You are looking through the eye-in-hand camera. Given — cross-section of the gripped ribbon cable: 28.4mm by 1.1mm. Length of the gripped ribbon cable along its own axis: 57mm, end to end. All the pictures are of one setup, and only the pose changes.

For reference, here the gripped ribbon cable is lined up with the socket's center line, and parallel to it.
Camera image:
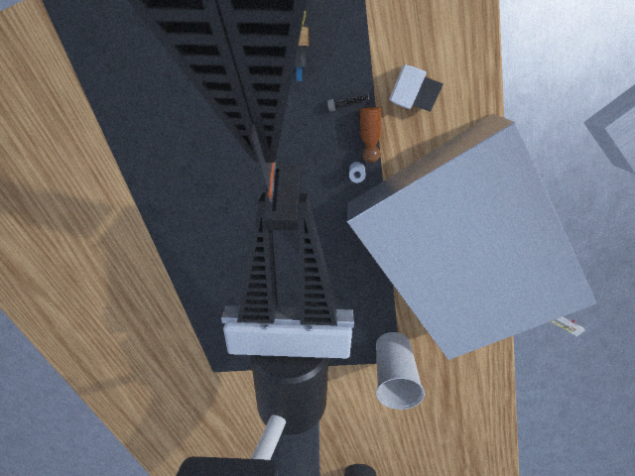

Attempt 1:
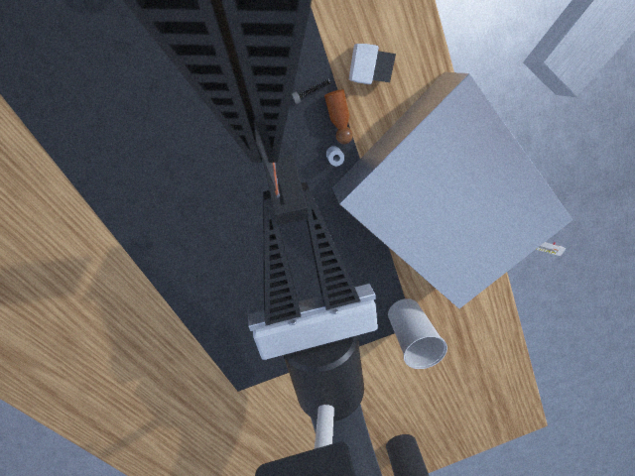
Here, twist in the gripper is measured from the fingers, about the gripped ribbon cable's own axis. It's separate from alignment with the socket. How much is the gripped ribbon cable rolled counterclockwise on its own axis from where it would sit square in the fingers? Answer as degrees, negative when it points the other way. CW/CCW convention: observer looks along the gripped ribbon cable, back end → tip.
10
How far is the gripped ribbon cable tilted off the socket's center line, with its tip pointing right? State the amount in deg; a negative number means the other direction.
3
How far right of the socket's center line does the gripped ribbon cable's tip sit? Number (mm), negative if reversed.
0
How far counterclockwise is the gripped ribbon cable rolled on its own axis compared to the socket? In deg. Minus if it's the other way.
-6
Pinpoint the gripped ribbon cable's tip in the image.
(275, 175)
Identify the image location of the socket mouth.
(277, 183)
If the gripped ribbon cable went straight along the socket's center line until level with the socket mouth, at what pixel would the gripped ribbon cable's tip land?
(278, 187)

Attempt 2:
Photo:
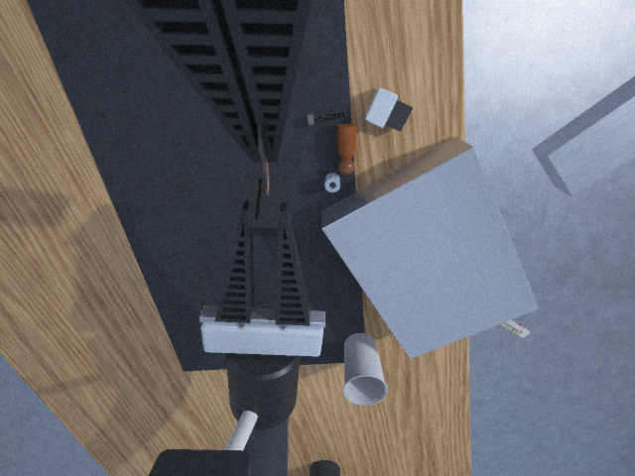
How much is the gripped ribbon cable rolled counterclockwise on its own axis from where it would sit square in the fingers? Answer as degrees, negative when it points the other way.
5
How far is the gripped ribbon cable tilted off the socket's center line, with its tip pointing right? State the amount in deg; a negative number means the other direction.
2
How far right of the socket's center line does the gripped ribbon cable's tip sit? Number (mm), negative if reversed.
8
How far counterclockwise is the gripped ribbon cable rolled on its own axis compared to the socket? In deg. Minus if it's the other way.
6
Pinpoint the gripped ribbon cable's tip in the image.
(267, 171)
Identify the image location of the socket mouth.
(258, 198)
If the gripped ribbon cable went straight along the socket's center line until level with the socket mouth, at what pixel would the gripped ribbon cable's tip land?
(269, 195)

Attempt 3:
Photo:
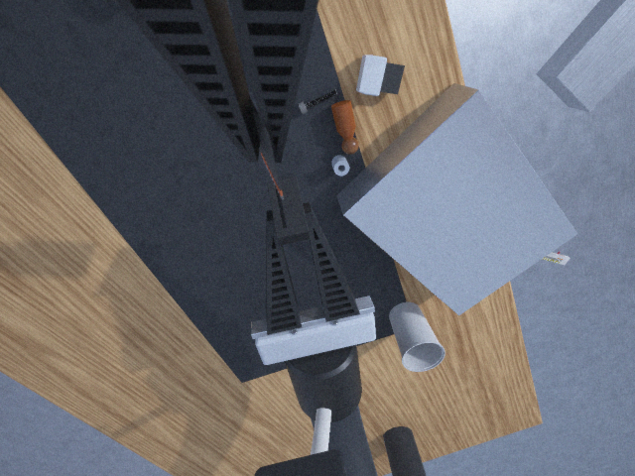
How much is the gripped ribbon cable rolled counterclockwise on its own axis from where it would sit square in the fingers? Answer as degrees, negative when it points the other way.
27
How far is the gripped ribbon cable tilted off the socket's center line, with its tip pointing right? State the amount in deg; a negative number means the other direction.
-2
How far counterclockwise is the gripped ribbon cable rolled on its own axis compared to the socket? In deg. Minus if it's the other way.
13
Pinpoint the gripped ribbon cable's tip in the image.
(273, 179)
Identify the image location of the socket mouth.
(280, 206)
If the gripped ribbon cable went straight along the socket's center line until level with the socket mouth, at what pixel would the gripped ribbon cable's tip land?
(278, 195)

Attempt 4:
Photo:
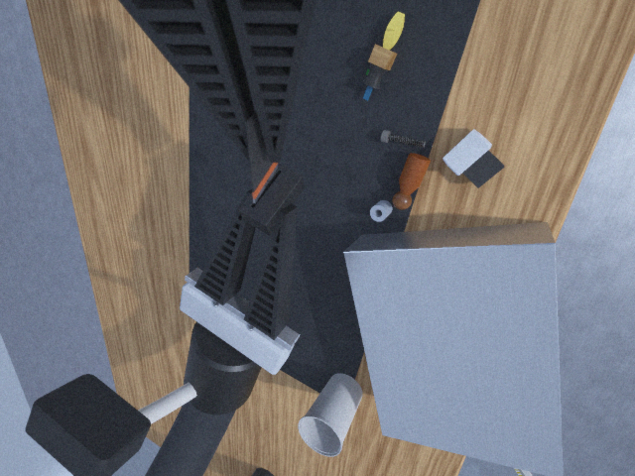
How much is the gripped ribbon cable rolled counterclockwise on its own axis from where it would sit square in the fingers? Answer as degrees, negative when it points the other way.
-20
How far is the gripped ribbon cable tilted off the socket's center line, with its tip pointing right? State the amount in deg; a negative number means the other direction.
-9
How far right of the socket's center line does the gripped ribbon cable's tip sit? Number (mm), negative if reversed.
0
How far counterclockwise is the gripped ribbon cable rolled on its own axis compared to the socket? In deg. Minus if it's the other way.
9
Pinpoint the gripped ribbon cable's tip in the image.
(266, 184)
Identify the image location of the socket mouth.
(266, 188)
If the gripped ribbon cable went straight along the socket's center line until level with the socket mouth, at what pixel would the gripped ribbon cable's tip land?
(268, 192)
